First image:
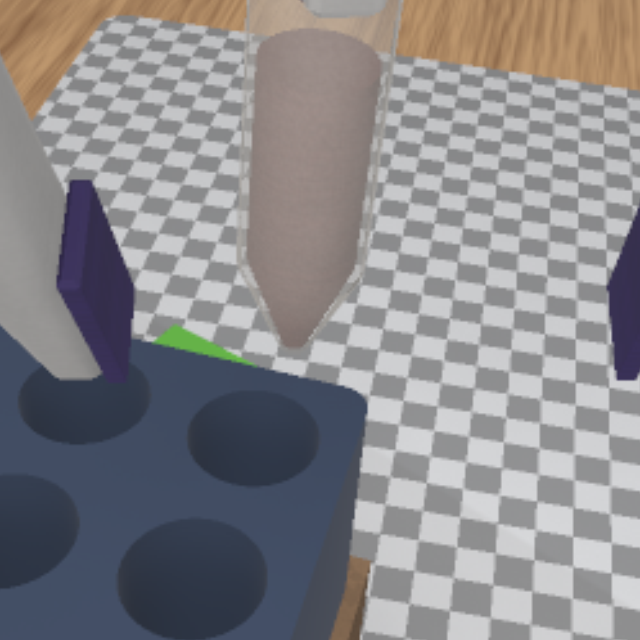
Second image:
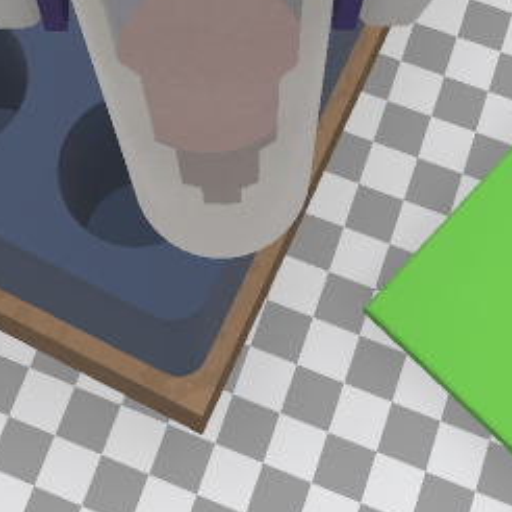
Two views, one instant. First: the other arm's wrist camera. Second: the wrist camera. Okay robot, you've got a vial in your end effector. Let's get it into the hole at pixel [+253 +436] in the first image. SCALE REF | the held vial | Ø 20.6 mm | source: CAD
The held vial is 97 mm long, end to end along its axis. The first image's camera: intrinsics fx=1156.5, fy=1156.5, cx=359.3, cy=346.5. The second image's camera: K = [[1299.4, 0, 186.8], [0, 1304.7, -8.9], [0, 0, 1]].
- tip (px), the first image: (293, 343)
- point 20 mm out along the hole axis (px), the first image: (256, 347)
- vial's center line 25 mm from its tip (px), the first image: (303, 227)
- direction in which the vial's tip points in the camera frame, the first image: [-0.11, 0.71, 0.69]
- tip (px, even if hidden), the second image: (225, 209)
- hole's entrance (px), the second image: (137, 167)
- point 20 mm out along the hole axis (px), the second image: (129, 120)
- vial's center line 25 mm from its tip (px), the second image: (219, 153)
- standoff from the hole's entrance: 9 mm
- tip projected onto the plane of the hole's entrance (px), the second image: (223, 228)
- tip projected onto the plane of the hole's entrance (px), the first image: (291, 382)

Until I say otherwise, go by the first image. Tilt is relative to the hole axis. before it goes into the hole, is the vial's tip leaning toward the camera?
no

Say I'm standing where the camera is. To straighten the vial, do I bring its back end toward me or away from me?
Away

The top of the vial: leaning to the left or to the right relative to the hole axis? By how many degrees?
1° right

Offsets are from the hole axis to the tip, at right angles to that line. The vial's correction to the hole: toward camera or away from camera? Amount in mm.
Toward camera, 13 mm.

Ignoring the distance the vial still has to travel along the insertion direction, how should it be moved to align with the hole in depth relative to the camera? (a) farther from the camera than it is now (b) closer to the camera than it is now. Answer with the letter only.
b
